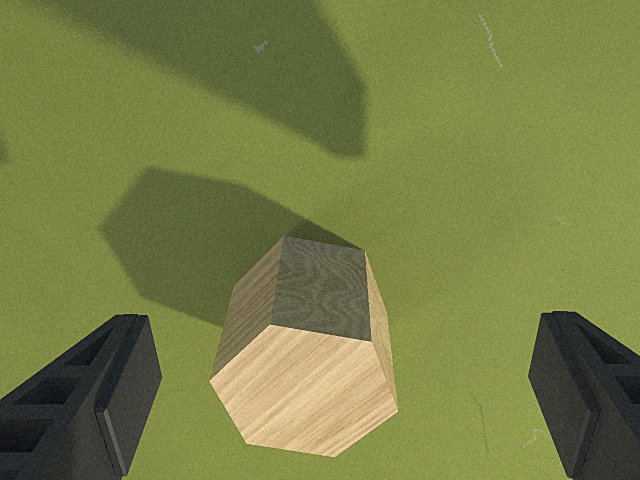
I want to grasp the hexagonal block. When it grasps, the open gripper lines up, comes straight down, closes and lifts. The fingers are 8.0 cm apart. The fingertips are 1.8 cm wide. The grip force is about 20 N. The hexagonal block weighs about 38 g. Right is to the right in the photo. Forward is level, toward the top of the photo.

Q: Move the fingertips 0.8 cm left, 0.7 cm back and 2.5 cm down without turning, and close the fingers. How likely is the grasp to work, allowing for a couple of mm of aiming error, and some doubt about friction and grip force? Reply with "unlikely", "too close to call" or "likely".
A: too close to call
